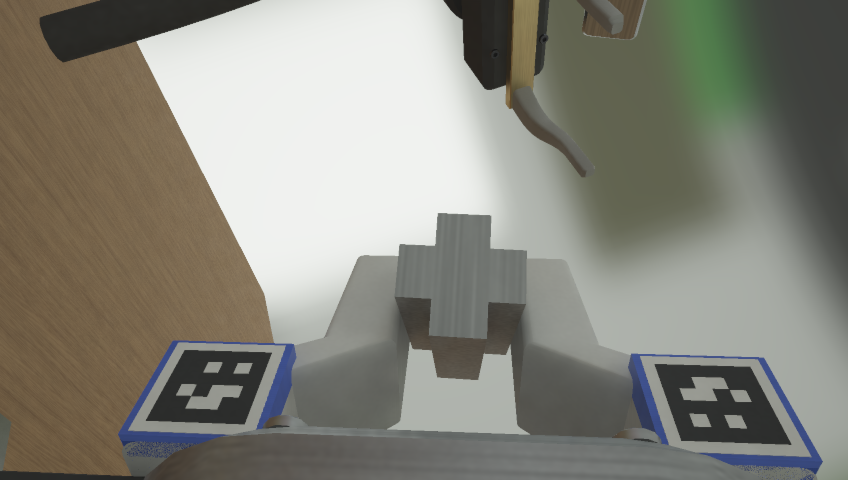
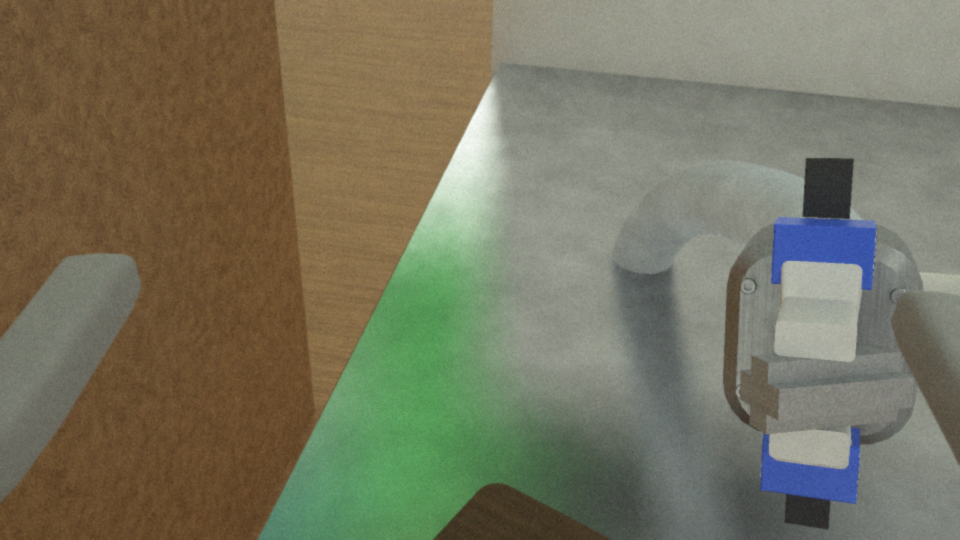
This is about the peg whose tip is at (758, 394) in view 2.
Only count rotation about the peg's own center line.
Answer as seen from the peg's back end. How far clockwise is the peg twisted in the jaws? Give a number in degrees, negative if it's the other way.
2
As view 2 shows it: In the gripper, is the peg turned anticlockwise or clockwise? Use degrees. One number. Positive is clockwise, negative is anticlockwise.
-2
